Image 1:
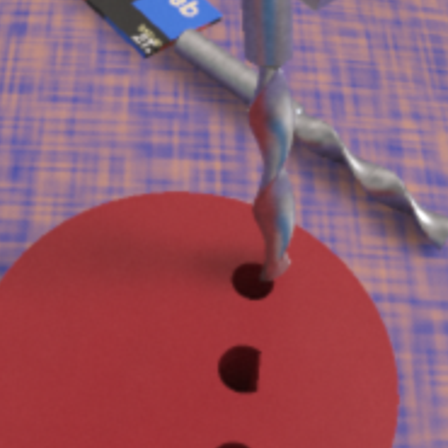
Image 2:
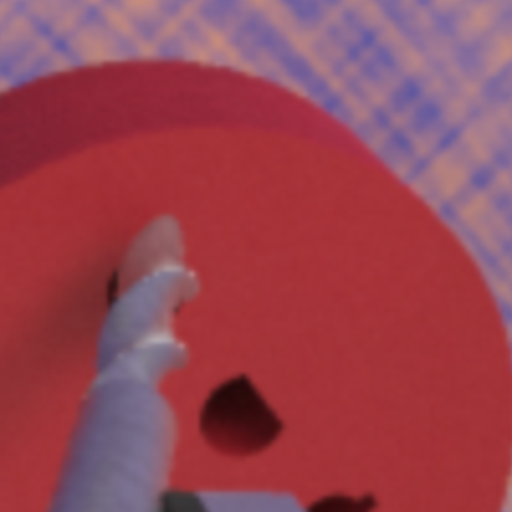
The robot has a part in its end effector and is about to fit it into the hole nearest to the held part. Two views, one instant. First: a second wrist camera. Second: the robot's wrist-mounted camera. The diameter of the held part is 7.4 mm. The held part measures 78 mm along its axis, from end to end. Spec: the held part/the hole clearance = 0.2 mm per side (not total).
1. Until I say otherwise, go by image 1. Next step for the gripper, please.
Tilt the part's back end 14° right and 15° to the near side, pivoting on its leading end. Shift the part 3.2 mm left and 3.1 mm to the near side. Then guide it straight in.

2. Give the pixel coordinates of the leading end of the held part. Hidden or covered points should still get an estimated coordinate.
[275, 270]

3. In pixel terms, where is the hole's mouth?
[252, 281]

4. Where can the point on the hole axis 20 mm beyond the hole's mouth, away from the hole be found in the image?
[271, 218]

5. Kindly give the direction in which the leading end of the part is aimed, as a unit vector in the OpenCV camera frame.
[0.09, 0.68, 0.73]

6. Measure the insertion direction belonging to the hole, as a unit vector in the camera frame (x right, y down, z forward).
[-0.07, 0.43, 0.90]

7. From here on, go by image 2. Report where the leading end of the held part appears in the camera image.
[165, 252]

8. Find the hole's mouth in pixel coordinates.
[146, 291]

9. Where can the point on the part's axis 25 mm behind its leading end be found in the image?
[145, 342]

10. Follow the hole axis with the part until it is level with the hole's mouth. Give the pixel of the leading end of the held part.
[163, 249]

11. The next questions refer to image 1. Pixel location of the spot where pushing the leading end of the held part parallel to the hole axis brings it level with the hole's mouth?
[274, 272]
